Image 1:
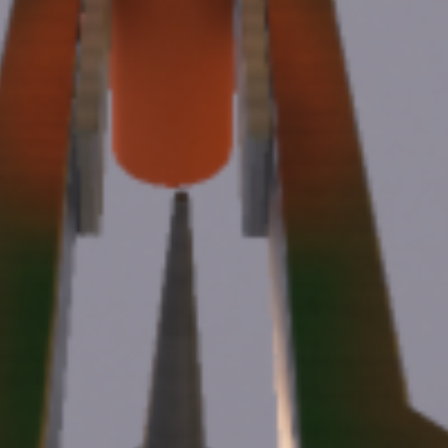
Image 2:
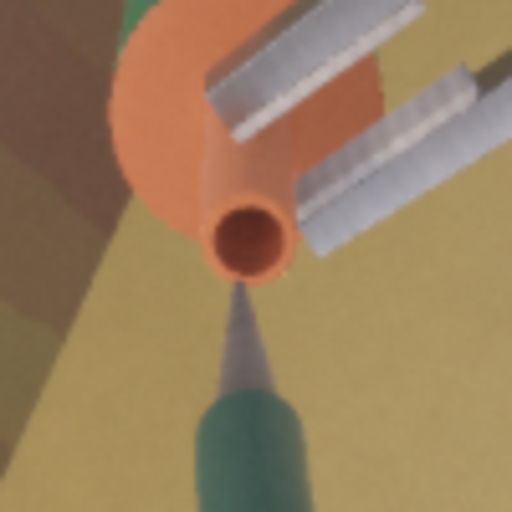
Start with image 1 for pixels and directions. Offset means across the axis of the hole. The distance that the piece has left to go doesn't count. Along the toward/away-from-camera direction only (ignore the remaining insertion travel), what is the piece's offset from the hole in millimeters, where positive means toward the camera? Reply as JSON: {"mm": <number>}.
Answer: {"mm": -2}
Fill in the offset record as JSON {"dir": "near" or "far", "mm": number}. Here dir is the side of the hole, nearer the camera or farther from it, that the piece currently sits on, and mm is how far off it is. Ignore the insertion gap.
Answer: {"dir": "far", "mm": 2}
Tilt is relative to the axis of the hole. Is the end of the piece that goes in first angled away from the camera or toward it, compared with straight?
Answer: away
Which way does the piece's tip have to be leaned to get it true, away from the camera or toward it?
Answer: Toward
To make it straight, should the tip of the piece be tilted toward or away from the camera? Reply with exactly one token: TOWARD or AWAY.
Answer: TOWARD
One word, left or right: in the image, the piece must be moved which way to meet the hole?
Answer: left
